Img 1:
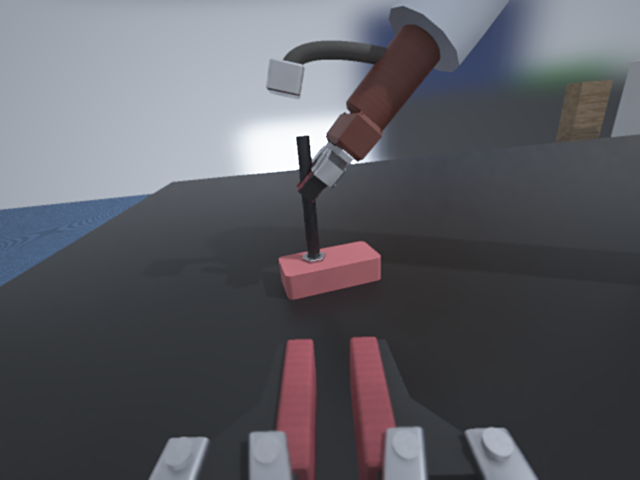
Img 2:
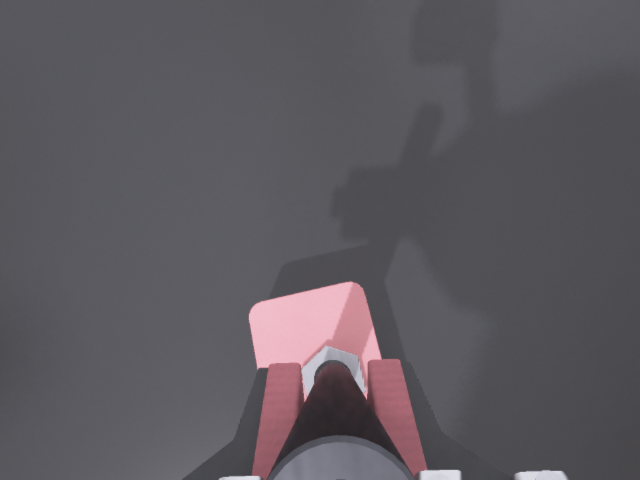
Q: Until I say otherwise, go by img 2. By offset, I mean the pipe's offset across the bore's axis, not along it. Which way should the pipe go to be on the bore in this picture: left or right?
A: left
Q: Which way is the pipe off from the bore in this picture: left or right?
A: right
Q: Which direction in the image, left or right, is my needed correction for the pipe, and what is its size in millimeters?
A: Left, 0.6 mm
